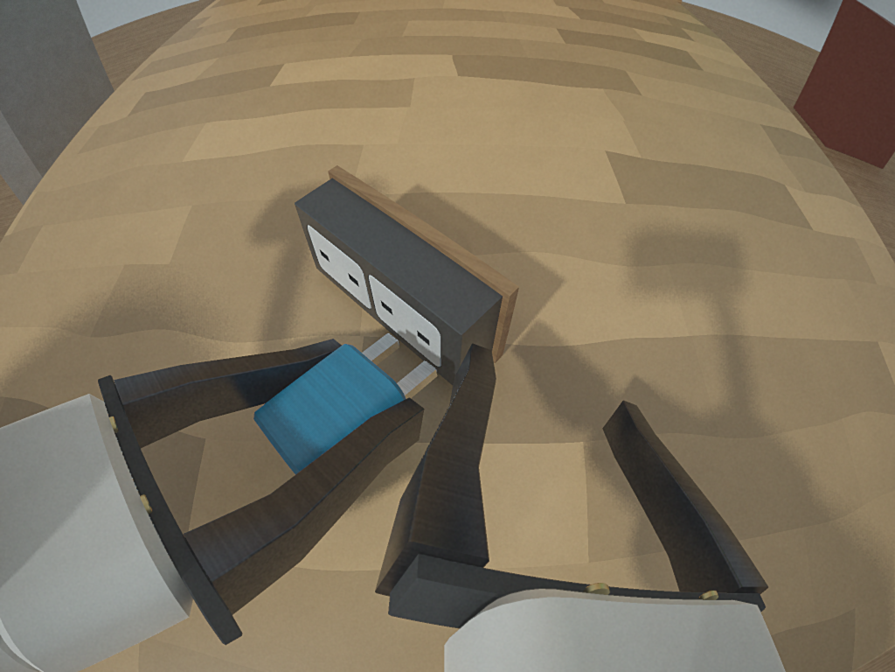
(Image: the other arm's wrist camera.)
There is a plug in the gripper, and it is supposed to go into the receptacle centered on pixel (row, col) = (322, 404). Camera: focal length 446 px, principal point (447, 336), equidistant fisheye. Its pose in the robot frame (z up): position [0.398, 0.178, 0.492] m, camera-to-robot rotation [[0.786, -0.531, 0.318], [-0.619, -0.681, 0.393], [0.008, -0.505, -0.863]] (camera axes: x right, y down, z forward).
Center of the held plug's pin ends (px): (412, 353)
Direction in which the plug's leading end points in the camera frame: [0.71, -0.57, 0.42]
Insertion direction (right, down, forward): [0.68, -0.63, 0.38]
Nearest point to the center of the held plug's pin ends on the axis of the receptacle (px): (387, 337)
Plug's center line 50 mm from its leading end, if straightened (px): (315, 441)
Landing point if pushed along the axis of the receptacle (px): (430, 336)

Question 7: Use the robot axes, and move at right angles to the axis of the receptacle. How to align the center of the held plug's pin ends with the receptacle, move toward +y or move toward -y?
+y

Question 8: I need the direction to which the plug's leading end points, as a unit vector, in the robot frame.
[0.99, 0.12, -0.07]

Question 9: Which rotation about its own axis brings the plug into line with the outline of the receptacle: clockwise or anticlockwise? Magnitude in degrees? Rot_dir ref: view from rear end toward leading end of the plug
Clockwise, 13°

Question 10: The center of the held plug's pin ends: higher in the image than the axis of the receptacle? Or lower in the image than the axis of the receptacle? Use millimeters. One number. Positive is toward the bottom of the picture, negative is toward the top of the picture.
11.3

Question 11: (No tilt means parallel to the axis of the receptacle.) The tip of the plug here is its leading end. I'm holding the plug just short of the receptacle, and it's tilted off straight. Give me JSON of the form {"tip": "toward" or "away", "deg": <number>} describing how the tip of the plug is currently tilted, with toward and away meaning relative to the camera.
{"tip": "away", "deg": 3}

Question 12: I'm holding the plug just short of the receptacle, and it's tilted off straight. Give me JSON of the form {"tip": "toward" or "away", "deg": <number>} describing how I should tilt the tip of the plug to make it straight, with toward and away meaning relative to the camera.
{"tip": "toward", "deg": 3}

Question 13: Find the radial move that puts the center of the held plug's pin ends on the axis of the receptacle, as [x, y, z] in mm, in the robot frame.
[-2.4, 15.1, -6.1]

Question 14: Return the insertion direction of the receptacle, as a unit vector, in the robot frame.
[0.99, 0.16, 0.00]

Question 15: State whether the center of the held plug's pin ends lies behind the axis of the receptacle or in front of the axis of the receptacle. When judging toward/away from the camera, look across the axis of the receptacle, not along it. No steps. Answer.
In front

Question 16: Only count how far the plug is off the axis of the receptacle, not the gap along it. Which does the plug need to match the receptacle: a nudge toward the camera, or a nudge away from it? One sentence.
It needs a nudge away from the camera.

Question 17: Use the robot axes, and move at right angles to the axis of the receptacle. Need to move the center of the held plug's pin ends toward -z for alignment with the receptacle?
Yes
